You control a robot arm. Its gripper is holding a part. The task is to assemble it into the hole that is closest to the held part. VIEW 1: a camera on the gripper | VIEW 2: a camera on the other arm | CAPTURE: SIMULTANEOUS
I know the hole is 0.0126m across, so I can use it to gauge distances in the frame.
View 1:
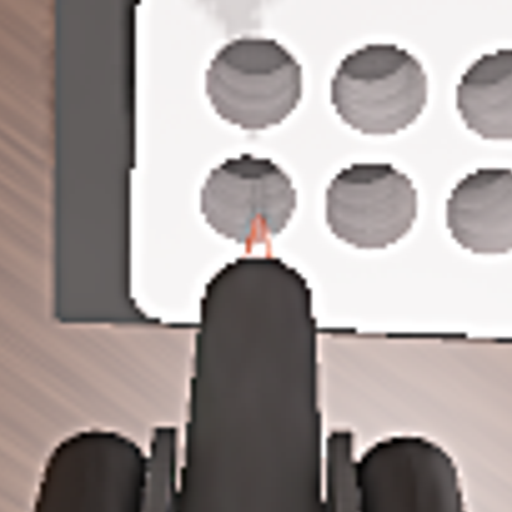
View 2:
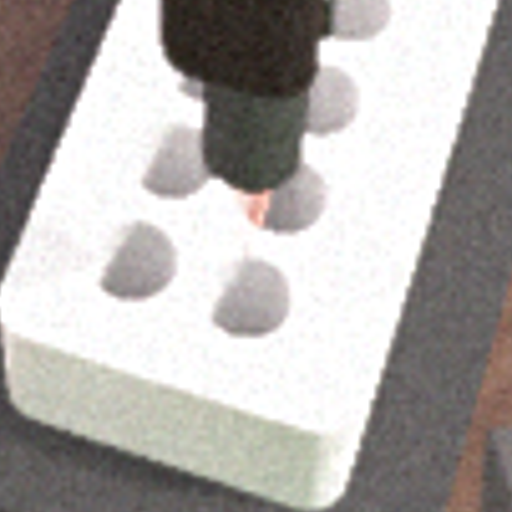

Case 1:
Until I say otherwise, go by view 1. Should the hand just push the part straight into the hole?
Yes. It's lined up and straight, so push it straight in.
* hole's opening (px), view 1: (248, 200)
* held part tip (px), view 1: (260, 220)
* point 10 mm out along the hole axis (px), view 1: (246, 229)
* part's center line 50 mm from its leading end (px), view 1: (254, 418)
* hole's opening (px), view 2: (247, 296)
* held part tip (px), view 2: (246, 250)
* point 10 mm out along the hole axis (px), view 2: (250, 260)
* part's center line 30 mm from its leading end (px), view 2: (253, 129)
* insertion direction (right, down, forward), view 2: [0.01, 0.59, 0.80]
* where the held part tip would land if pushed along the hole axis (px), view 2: (244, 283)
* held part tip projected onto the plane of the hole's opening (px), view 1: (260, 193)

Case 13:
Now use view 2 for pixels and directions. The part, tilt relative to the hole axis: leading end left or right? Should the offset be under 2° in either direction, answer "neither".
neither
